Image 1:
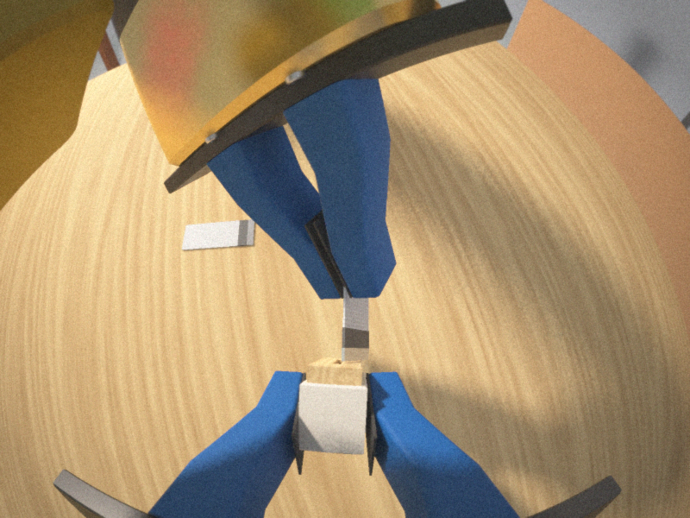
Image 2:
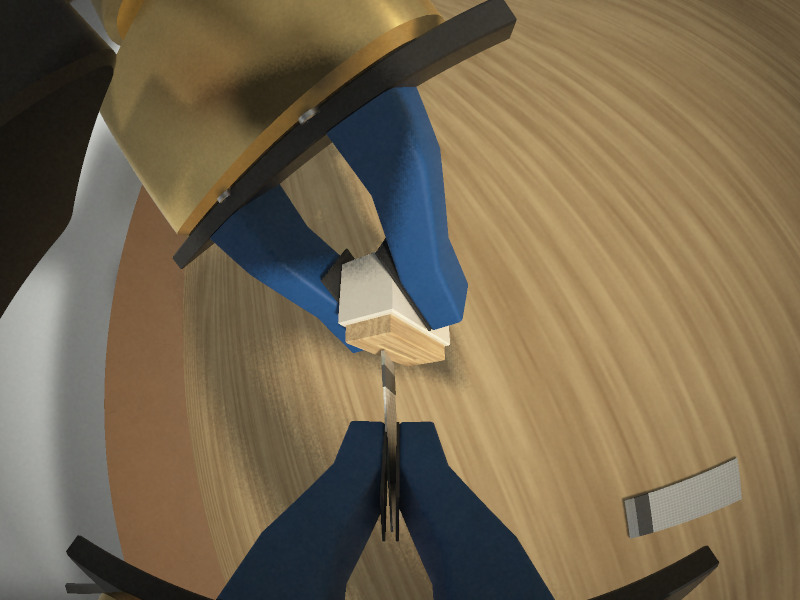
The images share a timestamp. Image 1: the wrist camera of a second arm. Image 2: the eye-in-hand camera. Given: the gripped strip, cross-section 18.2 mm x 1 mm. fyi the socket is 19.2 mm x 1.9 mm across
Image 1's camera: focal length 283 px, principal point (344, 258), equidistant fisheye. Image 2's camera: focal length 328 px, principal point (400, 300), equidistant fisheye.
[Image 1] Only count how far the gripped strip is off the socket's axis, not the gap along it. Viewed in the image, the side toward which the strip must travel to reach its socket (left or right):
Left

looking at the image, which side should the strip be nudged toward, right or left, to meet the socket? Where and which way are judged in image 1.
left

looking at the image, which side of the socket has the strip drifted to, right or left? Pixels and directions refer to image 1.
right

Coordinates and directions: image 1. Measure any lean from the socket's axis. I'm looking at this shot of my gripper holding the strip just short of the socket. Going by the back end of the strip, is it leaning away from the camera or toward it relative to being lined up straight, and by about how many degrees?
Away from the camera, 1.9°

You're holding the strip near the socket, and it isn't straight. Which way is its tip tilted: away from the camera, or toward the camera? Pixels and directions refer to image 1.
toward

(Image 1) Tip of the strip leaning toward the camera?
Yes

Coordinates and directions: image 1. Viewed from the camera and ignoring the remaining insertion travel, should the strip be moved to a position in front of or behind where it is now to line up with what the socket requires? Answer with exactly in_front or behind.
in_front

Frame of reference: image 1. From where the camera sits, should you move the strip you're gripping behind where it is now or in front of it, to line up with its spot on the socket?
In front

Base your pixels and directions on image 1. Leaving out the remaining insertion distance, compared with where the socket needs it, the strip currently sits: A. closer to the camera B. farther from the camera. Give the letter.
B
